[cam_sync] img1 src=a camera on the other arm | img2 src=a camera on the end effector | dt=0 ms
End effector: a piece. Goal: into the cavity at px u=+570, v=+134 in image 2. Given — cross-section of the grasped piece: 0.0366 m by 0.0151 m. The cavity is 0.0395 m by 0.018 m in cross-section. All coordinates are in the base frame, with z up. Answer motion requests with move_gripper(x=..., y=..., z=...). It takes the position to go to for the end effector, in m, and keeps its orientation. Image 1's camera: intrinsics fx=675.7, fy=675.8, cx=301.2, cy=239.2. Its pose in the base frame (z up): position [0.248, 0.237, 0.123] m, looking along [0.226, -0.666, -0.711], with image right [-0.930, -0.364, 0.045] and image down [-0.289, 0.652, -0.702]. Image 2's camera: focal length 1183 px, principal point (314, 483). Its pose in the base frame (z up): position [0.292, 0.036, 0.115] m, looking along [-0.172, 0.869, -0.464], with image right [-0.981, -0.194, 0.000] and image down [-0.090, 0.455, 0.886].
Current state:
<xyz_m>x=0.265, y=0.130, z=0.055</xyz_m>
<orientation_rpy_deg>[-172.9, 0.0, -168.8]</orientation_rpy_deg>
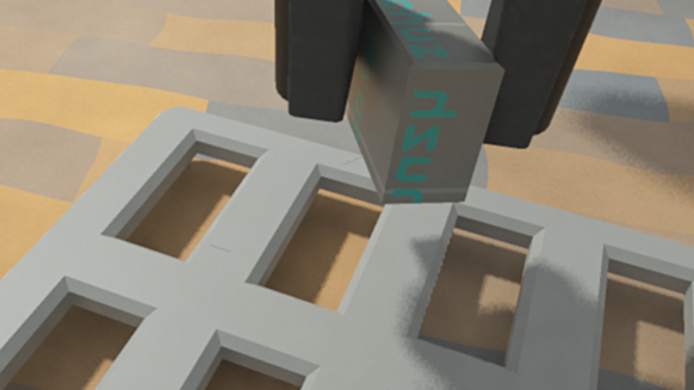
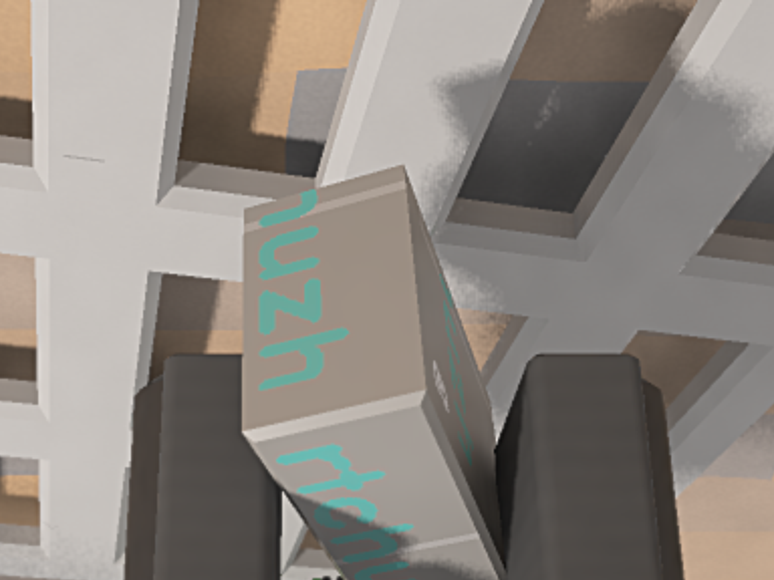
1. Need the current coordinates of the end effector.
x=0.265, y=0.130, z=0.055
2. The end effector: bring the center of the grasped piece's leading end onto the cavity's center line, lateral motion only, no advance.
move_gripper(x=0.242, y=0.129, z=0.055)
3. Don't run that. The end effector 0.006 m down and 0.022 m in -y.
move_gripper(x=0.265, y=0.108, z=0.049)
